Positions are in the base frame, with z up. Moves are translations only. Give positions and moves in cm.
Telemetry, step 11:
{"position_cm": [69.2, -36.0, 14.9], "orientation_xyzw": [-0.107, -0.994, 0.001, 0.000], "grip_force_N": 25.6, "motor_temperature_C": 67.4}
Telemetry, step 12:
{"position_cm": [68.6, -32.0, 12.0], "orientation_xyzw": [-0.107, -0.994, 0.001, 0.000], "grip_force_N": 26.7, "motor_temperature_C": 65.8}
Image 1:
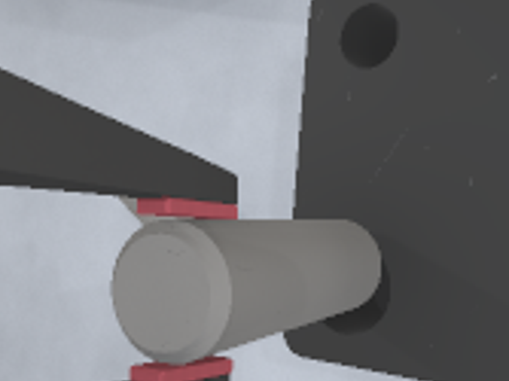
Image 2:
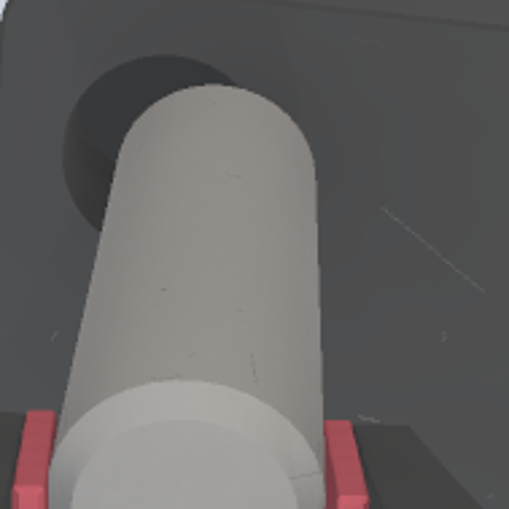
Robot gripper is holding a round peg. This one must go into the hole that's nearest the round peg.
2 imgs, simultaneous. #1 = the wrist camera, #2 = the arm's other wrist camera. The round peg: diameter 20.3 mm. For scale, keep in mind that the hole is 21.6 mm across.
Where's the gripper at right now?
[68.6, -32.0, 12.0]
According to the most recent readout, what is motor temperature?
65.8 C
